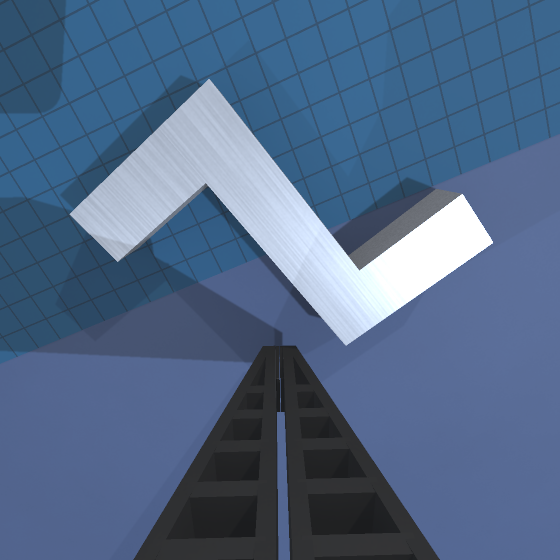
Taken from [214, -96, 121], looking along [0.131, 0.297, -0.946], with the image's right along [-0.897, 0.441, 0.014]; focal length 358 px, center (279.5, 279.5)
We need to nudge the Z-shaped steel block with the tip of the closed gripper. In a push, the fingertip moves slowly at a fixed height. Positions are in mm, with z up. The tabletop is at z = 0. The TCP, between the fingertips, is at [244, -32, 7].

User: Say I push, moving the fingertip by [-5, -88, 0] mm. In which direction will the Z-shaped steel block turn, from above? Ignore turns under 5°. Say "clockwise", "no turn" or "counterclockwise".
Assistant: clockwise

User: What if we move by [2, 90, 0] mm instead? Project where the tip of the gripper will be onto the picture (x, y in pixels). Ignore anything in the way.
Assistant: [365, 522]

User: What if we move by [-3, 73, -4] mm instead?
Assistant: [360, 485]
